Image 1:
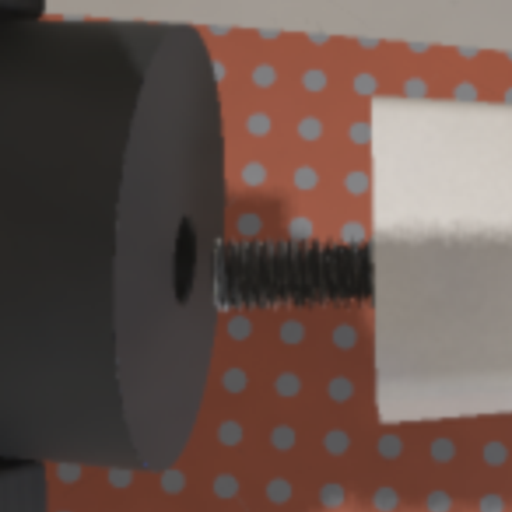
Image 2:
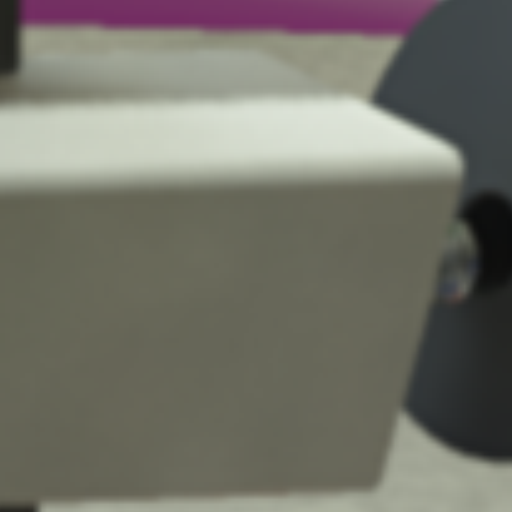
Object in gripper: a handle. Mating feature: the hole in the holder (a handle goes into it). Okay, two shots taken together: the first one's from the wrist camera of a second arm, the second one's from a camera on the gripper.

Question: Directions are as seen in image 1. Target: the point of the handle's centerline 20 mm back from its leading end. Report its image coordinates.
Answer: (407, 271)

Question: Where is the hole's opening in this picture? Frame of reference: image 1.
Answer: (185, 259)

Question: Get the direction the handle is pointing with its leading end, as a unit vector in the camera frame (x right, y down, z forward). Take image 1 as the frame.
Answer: [-1.00, 0.02, 0.01]

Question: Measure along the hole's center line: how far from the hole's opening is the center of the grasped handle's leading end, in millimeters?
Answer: 3.1 mm

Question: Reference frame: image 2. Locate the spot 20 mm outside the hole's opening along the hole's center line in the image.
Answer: (310, 229)

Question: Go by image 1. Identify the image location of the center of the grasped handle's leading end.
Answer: (217, 275)

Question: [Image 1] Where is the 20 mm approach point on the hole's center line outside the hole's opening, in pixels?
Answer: (376, 271)

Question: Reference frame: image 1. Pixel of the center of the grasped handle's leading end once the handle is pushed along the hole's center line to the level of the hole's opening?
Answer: (188, 273)

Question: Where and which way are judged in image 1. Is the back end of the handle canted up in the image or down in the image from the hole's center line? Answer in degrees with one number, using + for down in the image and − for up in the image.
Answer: -5

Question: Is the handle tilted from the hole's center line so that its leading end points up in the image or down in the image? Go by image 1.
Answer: down

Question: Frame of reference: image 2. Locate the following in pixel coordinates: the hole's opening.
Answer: (485, 242)

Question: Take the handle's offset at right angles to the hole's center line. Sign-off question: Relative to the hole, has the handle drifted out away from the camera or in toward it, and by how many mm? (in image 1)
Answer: Out away from the camera, 2.0 mm

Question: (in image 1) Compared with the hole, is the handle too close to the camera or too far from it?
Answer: Too far

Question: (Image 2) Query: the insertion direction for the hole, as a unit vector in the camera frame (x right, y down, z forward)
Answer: [0.71, 0.06, 0.70]

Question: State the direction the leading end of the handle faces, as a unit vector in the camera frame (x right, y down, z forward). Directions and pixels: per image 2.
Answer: [0.66, -0.01, 0.75]

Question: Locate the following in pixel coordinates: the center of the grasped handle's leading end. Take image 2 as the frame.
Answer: (447, 259)

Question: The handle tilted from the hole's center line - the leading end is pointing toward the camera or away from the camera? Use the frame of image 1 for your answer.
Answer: toward

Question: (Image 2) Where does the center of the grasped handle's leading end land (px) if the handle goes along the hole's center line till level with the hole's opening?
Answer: (472, 260)

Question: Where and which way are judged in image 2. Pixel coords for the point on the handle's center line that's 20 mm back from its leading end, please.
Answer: (277, 264)

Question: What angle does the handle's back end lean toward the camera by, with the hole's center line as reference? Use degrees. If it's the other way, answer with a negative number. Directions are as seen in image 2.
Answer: 4

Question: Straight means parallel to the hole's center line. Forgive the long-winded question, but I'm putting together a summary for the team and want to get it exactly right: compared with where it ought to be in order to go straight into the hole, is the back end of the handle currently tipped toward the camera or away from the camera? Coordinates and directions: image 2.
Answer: Toward
